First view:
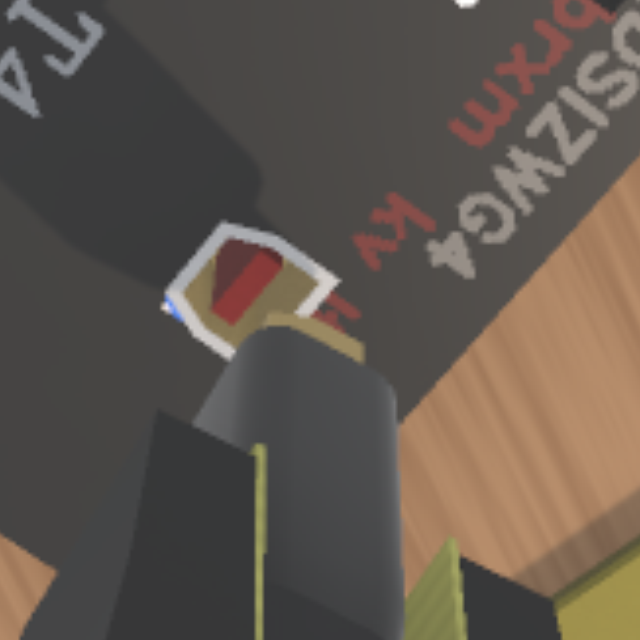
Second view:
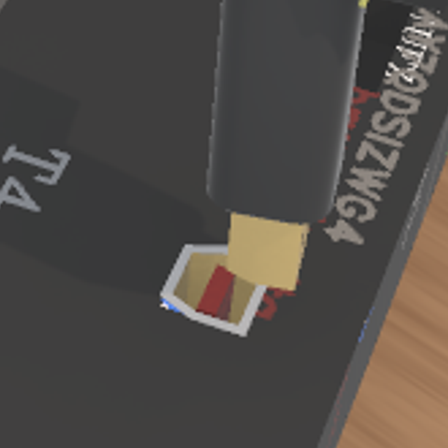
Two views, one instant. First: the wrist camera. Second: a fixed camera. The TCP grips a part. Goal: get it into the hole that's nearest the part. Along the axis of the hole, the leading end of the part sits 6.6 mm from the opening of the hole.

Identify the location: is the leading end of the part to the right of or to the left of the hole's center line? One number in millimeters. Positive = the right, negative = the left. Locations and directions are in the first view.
+4.1
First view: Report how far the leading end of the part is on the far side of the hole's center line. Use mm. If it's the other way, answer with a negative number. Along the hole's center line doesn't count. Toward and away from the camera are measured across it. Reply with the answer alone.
+2.4
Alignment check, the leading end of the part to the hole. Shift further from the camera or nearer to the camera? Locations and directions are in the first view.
Nearer
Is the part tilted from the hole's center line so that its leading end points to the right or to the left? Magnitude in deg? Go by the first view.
0°
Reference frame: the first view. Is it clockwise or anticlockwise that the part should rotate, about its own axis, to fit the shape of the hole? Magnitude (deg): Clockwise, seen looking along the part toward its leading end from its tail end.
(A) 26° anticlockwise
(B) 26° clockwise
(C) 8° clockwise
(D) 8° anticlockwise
C
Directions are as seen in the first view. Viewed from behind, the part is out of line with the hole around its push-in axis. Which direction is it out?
Counterclockwise
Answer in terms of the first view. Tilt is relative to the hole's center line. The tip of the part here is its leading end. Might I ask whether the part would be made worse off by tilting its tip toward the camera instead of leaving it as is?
No
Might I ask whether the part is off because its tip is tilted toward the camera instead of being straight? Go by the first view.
No
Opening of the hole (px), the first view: [245, 293]
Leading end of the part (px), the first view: [294, 363]
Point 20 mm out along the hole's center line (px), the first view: [234, 413]
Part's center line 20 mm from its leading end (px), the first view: [289, 466]
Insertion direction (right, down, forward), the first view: [0.03, -0.51, 0.86]
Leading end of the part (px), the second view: [265, 259]
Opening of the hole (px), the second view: [217, 284]
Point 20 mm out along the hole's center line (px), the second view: [233, 163]
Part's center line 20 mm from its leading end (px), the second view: [282, 117]
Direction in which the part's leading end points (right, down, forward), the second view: [-0.19, 0.70, 0.69]
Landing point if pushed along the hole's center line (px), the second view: [259, 296]
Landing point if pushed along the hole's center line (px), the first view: [296, 325]
